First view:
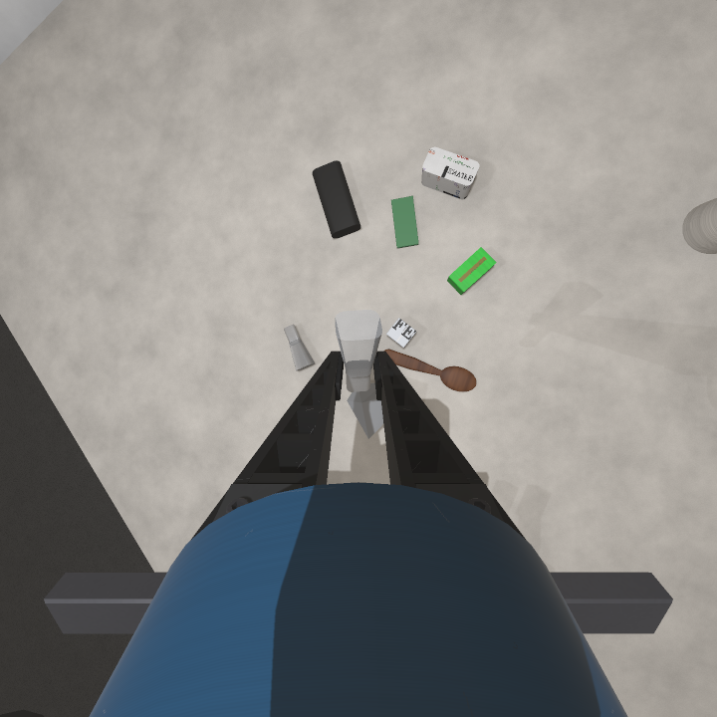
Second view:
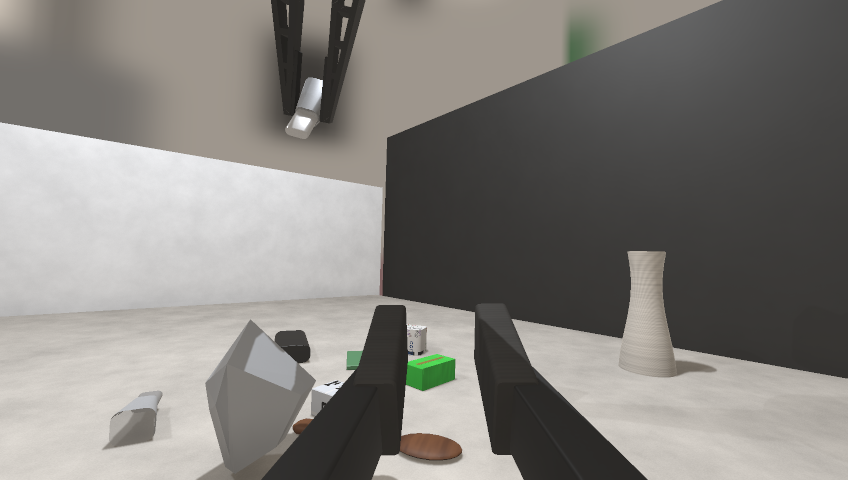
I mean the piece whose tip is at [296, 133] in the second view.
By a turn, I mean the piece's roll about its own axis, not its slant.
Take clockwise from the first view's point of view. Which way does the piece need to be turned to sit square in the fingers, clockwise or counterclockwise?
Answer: Clockwise

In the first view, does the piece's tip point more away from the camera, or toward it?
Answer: Away
